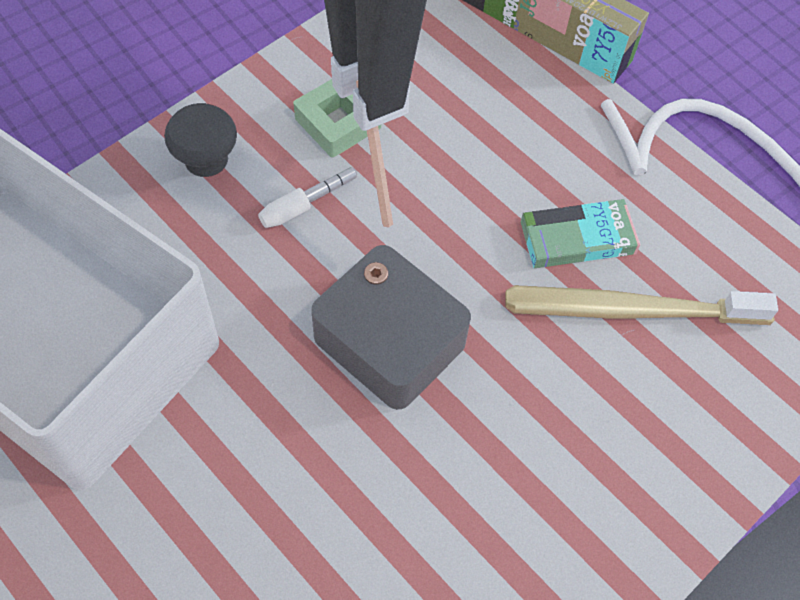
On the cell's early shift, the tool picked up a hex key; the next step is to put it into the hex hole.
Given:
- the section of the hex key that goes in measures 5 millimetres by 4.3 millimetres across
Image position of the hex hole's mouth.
(376, 272)
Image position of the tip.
(387, 224)
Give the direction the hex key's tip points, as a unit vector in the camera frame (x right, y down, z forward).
[0.12, 0.73, 0.67]
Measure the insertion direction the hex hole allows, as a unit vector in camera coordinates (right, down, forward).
[-0.03, 0.48, 0.88]
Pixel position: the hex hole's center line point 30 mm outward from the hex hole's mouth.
(376, 236)
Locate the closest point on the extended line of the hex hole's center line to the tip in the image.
(377, 234)
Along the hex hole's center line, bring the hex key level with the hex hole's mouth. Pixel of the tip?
(386, 262)
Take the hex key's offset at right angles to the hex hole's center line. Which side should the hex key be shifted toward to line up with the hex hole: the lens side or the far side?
the lens side
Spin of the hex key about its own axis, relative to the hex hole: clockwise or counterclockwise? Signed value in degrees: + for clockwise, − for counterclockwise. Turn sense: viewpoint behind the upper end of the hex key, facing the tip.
1
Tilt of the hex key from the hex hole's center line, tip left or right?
right
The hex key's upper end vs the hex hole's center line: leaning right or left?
left
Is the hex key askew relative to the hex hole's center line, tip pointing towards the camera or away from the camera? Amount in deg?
19 degrees towards
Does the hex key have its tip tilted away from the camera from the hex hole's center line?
no
